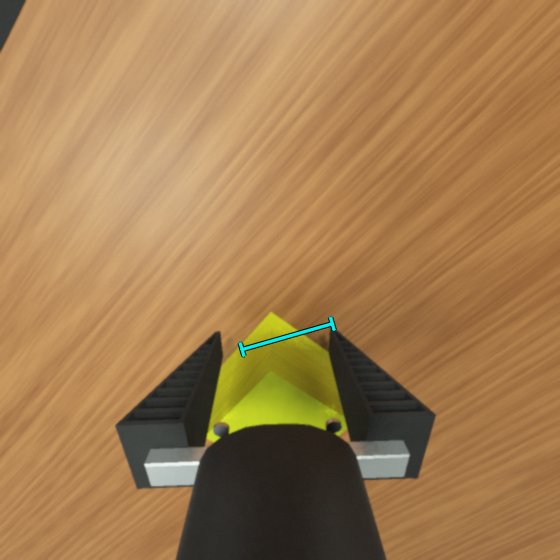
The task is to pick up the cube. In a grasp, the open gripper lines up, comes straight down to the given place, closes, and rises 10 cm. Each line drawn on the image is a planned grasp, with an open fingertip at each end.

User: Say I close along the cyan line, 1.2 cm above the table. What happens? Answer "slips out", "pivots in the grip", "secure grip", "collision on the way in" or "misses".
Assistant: collision on the way in
